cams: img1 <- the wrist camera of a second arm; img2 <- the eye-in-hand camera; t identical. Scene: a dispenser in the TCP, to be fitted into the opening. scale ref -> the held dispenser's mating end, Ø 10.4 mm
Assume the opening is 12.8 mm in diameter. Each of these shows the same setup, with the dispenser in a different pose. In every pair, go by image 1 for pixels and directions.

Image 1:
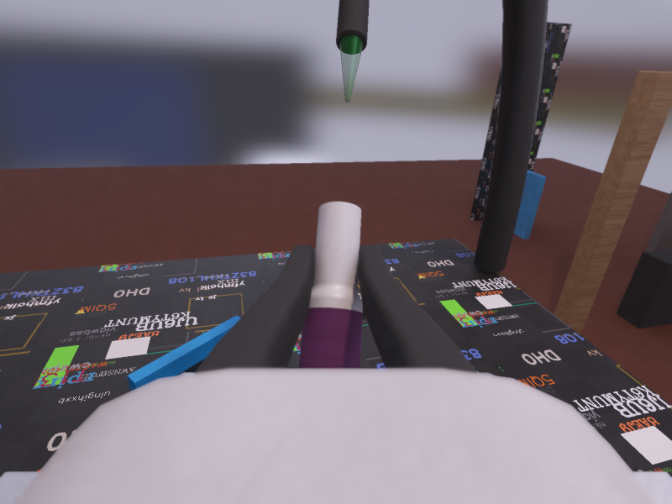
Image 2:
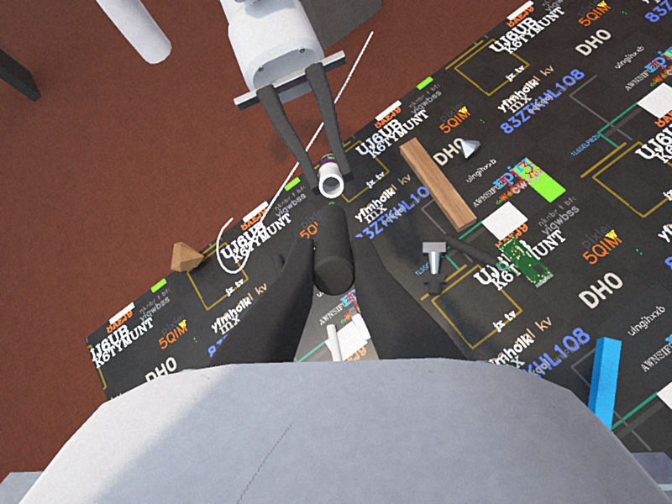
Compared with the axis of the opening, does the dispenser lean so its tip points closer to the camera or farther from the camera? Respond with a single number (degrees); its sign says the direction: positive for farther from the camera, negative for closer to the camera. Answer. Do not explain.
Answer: 0
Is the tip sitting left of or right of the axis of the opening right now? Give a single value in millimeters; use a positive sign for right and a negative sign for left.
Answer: 0
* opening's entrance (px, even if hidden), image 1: [340, 210]

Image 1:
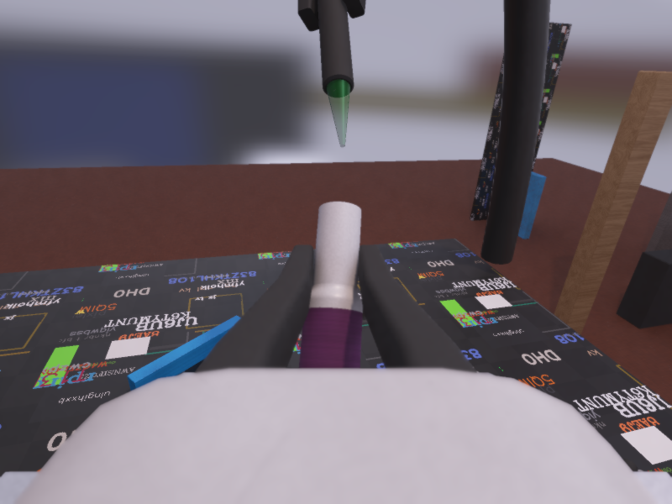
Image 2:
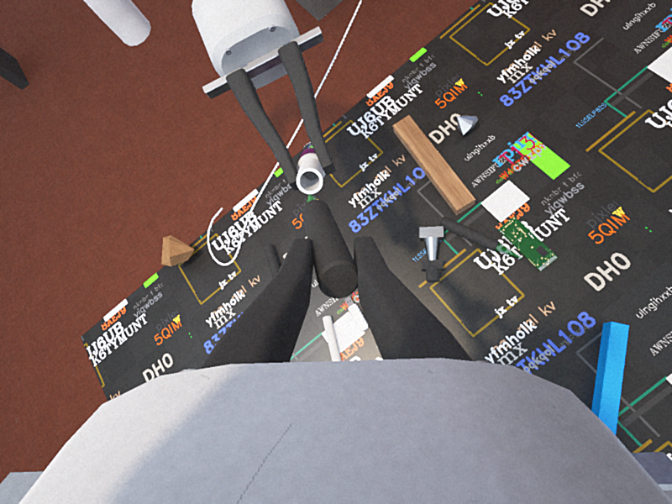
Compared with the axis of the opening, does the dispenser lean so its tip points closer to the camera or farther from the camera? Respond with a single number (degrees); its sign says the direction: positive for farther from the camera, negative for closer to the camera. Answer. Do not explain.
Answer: -3
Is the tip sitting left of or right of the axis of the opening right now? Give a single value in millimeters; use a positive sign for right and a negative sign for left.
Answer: -1
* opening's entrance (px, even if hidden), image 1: [340, 210]

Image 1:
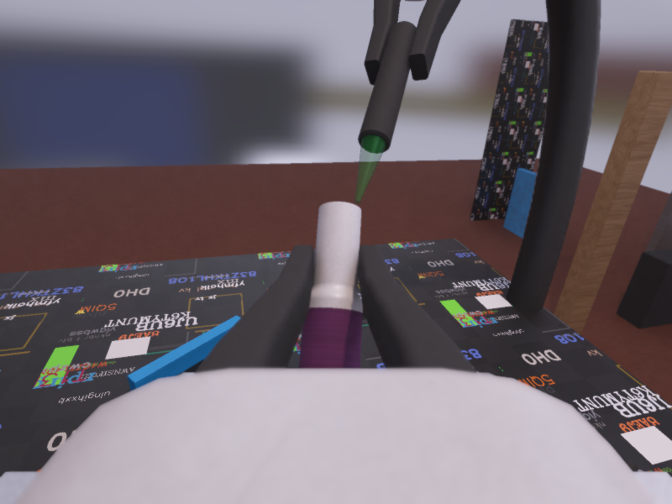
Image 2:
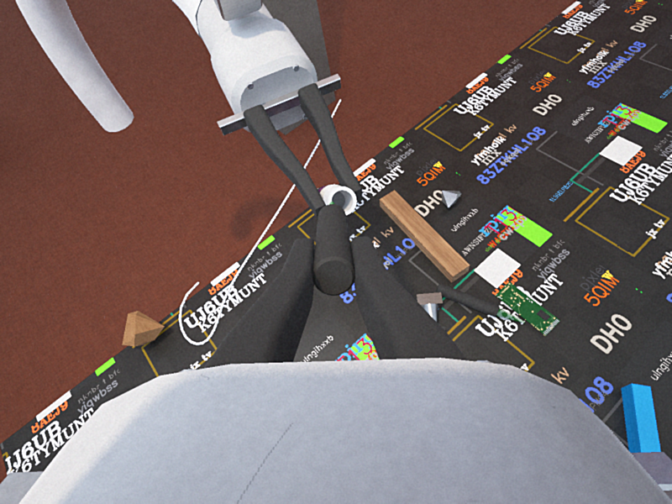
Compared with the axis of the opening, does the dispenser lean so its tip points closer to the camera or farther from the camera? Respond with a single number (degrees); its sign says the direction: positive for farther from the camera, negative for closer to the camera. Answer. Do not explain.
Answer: -9
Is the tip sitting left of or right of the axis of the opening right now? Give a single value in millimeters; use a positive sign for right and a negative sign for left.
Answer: 6
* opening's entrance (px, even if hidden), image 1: [340, 210]

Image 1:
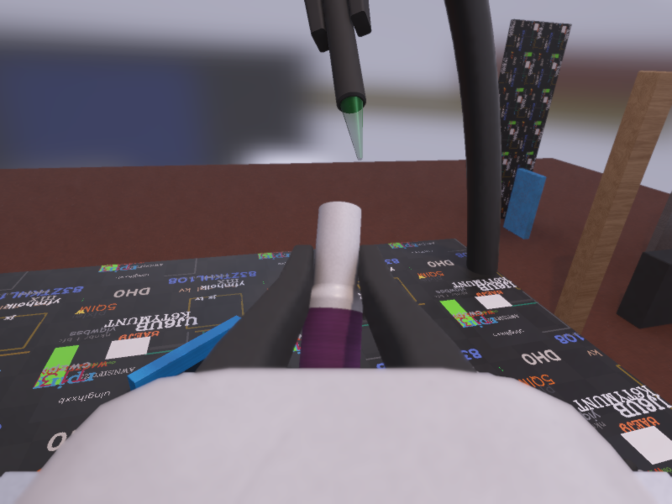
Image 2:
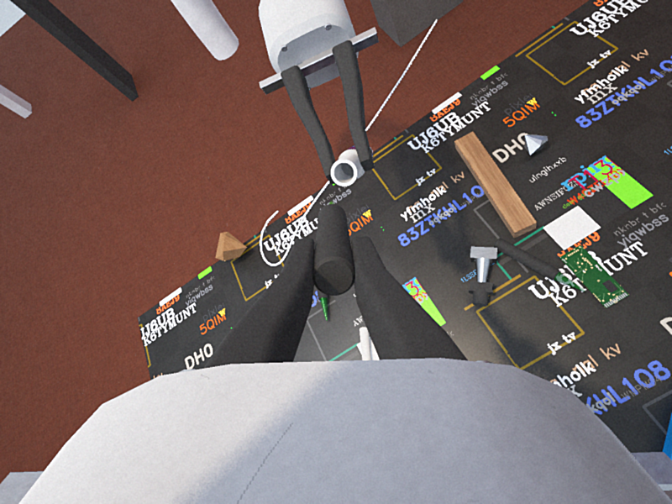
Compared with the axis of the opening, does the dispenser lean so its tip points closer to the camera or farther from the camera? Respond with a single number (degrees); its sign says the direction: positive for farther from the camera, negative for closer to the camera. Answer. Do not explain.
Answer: -4
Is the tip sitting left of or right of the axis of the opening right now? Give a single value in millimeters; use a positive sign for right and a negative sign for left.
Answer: 7
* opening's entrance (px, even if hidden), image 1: [340, 210]
